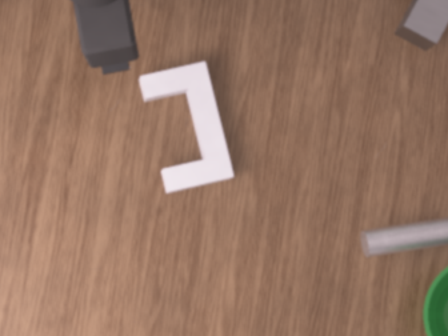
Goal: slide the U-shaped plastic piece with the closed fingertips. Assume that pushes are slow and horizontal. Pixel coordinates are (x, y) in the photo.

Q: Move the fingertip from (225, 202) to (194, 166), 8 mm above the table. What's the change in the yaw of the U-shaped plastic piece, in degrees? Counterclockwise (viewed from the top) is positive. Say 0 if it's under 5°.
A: -11
